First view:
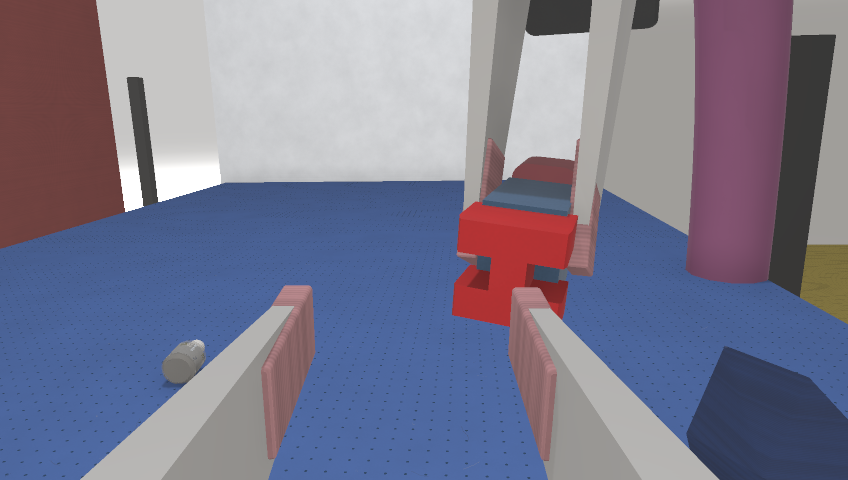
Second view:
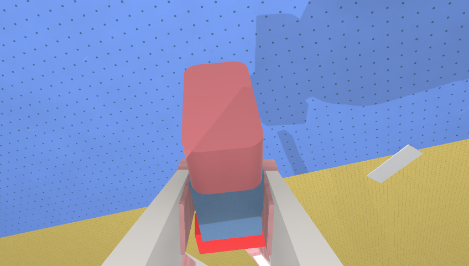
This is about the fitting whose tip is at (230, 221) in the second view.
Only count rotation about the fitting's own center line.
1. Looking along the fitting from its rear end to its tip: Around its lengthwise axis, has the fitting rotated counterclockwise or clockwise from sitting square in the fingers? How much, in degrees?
counterclockwise, 6°

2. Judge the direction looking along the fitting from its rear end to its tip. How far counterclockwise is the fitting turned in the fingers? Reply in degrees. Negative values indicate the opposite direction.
6
